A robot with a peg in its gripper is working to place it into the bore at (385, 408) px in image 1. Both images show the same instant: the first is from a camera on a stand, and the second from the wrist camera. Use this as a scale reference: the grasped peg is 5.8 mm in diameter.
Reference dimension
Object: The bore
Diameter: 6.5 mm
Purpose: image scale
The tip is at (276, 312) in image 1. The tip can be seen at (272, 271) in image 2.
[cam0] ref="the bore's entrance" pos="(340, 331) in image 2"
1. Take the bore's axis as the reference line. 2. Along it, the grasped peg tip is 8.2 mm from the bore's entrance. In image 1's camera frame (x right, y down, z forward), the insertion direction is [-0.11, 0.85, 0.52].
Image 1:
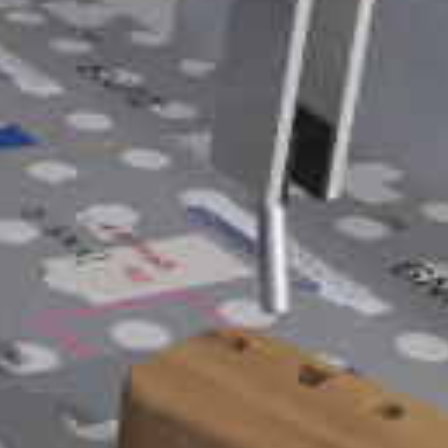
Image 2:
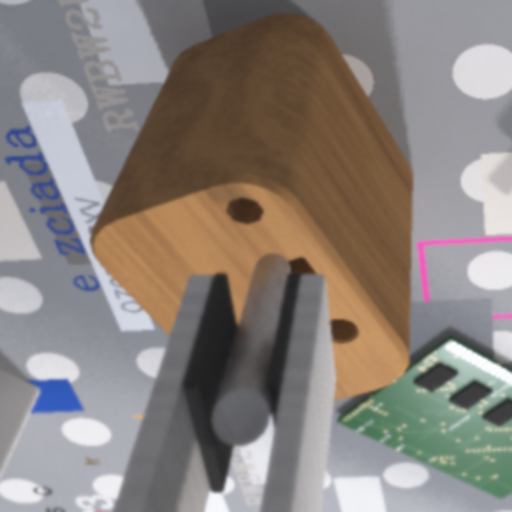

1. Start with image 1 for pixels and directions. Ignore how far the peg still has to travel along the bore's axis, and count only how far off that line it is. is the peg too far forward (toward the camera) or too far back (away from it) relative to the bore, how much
too far back, 15.5 mm
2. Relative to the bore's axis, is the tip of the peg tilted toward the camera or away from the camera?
toward
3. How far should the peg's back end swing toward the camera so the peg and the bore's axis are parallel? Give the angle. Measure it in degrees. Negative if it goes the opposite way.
30
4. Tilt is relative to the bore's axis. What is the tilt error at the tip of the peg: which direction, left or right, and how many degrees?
Right, 13°
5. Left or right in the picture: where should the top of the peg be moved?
Right
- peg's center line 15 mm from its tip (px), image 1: (272, 234)
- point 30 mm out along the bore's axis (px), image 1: (415, 262)
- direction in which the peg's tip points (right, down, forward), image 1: [0.05, 1.00, -0.01]
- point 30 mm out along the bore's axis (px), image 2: (320, 503)
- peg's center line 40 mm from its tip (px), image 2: (246, 391)
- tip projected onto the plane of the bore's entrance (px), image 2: (280, 231)
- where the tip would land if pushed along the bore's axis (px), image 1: (270, 349)
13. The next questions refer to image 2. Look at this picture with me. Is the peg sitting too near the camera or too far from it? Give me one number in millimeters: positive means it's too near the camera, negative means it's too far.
+24.8 mm
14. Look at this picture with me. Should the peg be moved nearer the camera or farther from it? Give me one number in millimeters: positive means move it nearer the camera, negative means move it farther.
-24.8 mm
